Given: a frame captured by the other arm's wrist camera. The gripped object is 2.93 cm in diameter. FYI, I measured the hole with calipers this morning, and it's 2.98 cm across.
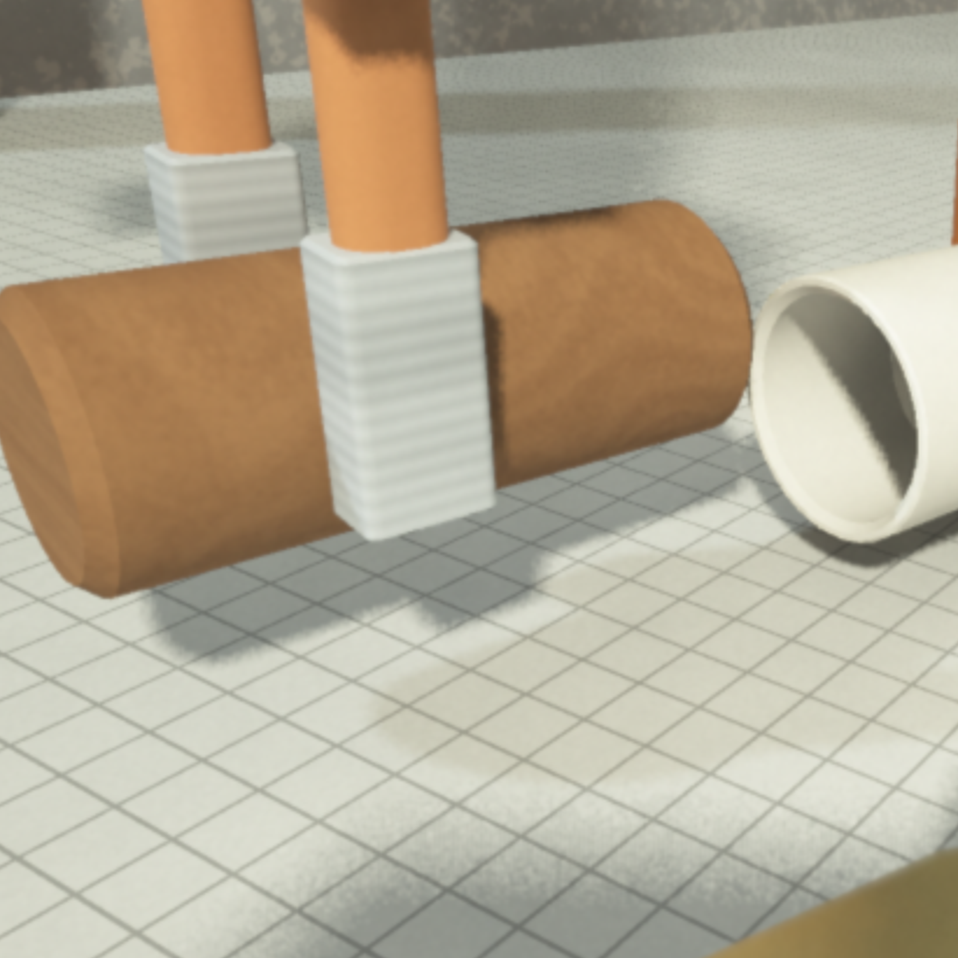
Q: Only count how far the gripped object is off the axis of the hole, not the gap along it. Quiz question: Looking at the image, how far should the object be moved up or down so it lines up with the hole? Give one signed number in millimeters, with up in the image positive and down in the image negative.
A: -16.1 mm

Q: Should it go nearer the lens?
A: Yes
